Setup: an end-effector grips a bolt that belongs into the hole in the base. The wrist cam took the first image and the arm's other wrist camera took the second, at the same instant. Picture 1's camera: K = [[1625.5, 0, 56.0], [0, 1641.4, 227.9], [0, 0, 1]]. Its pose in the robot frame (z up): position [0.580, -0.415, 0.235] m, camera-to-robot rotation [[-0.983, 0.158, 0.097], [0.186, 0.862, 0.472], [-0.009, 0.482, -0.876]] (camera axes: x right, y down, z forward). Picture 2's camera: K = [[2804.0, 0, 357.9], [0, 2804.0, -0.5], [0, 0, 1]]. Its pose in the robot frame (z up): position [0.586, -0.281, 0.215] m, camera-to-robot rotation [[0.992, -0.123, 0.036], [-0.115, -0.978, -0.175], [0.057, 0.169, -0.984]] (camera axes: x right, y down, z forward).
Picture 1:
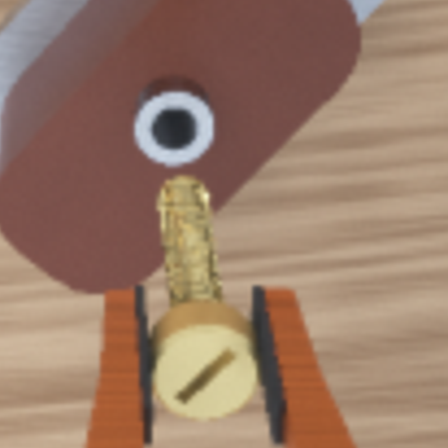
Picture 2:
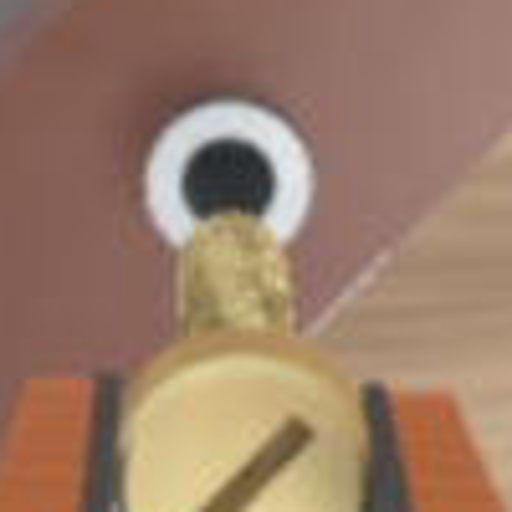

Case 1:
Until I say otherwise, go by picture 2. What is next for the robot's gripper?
It's lined up and straight, so push it straight in.
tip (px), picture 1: (183, 197)
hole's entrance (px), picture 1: (174, 128)
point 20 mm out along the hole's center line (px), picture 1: (183, 200)
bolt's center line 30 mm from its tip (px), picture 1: (200, 333)
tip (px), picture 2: (232, 262)
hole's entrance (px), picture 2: (228, 184)
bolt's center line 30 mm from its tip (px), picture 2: (241, 429)
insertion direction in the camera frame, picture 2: [-0.06, -0.17, 0.98]
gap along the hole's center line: 18.9 mm
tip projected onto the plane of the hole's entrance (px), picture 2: (228, 183)
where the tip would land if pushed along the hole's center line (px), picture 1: (174, 129)
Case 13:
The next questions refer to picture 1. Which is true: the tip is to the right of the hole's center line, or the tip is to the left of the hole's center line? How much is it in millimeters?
0.0 mm
